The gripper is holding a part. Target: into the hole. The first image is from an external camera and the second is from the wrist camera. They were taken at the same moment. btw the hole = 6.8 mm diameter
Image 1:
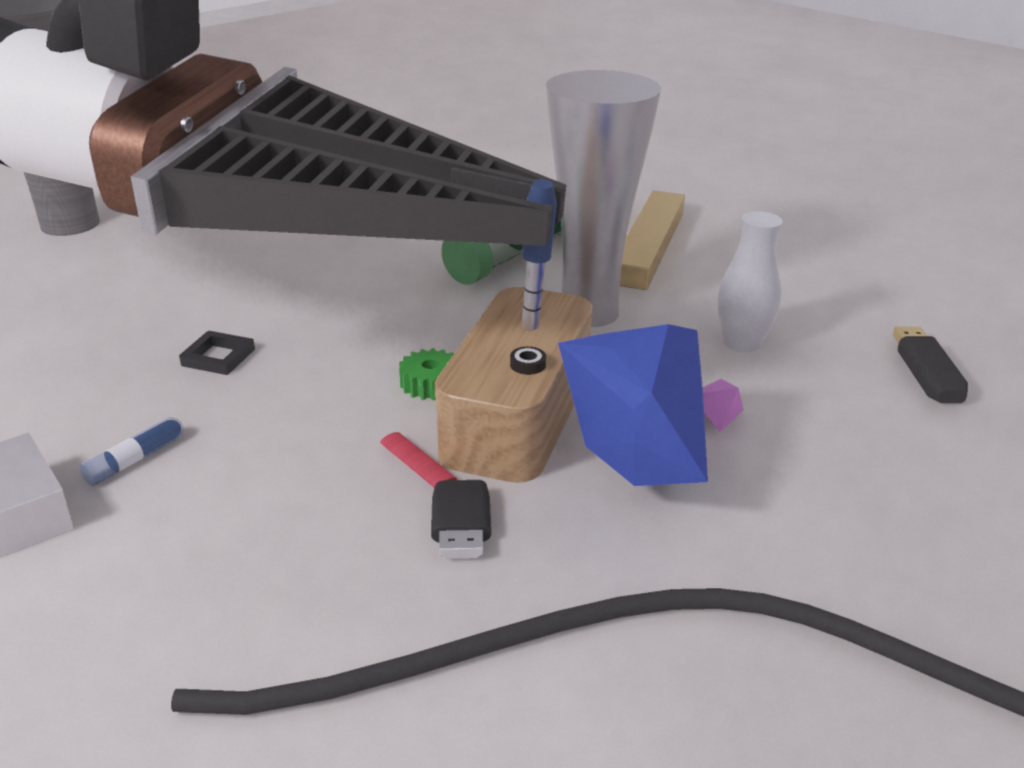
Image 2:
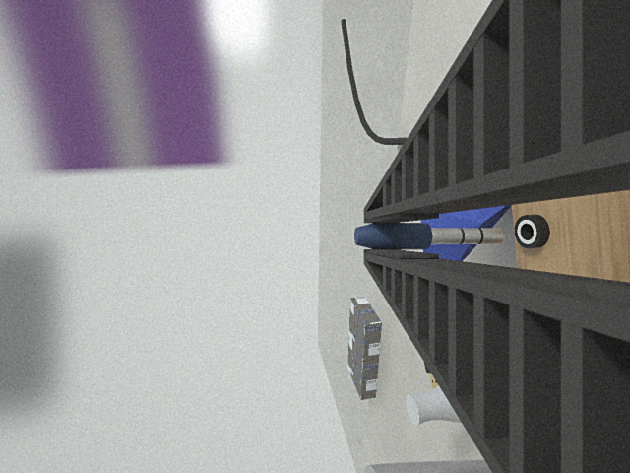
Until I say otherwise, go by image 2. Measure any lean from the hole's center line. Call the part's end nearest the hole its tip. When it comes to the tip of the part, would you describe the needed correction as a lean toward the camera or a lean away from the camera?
Away

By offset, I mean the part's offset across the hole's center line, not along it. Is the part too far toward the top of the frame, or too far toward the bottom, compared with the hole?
Too far toward the bottom

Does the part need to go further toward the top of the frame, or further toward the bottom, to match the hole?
Further toward the top

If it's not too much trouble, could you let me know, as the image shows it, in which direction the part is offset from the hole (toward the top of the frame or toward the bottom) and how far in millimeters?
Toward the bottom of the frame, 0.7 mm

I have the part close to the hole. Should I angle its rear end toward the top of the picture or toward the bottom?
Bottom

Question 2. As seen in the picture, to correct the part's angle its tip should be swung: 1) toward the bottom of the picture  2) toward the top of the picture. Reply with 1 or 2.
2
